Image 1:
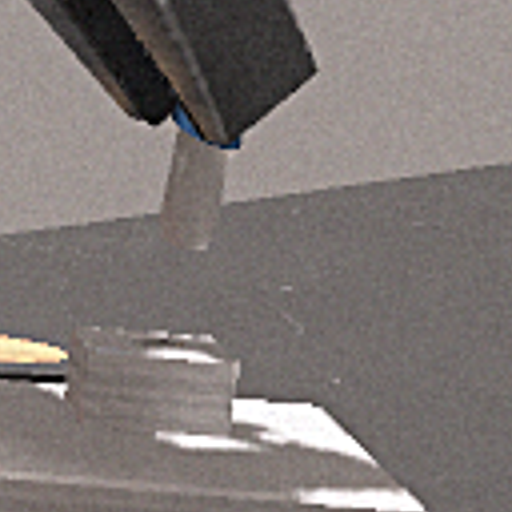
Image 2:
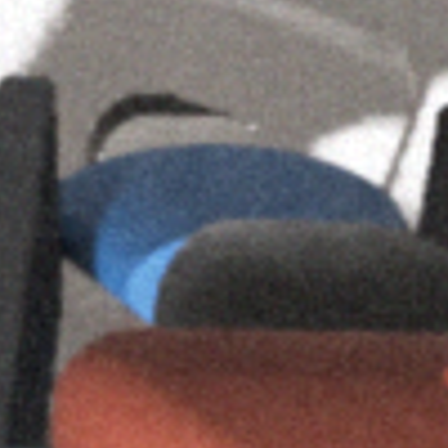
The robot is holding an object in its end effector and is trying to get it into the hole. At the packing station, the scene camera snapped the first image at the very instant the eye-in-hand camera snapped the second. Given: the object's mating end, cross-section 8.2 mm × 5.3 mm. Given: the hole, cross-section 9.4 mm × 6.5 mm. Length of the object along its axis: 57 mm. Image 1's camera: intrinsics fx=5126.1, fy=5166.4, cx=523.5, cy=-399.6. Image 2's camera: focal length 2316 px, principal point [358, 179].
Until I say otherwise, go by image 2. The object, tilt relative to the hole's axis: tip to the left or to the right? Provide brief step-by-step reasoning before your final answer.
Tip at [181, 168]
30 mm back along its center line: [299, 315]
If it were straight, that would be at [147, 332]
The difference has a component of 152.0 px to the right
At about 30.26 px/mm, that's 152.0 / 30.26 = 5.0 mm
Its tail end leans asin(5.0 / 30) = 10° that way, so its tip points to the left
Answer: Left
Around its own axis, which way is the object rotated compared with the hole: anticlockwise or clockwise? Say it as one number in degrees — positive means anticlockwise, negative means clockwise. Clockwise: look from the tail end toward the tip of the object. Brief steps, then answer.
Across its tip, its midline runs from [113, 165] to [248, 170]
Matched to the hole, that would run from [117, 146] to [244, 189]
So it's rolled about 16° anticlockwise
Answer: 16
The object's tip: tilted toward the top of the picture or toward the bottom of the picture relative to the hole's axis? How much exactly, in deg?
1 degree down
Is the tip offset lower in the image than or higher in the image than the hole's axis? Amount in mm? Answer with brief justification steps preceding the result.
Tip at [181, 168], hole at [177, 164]
Gap along the axis ≈ 11.8 mm
Pushed straight in, it lands at [190, 125]
Its miss has a component of 38.5 px toward the top of the picture
Scale that way ≈ 19.41 px/mm
Offset = 38.5 / 19.41 = 2.0 mm
Answer: 2.0 mm higher
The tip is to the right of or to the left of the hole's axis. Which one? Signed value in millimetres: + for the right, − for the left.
0.7
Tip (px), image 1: [183, 242]
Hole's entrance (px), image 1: [154, 342]
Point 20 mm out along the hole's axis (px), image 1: [173, 170]
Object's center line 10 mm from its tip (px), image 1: [200, 159]
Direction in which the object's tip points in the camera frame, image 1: [-0.21, 0.97, 0.10]
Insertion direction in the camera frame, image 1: [-0.11, 0.99, -0.03]
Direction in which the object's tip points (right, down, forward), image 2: [-0.20, -0.17, 0.96]
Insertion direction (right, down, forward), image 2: [-0.04, -0.19, 0.98]
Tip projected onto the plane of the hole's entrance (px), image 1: [172, 344]
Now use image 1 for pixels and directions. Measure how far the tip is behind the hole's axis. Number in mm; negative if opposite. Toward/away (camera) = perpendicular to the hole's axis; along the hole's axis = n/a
0.4
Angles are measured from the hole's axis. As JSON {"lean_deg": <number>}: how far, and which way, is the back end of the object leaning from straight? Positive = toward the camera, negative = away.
{"lean_deg": 8}
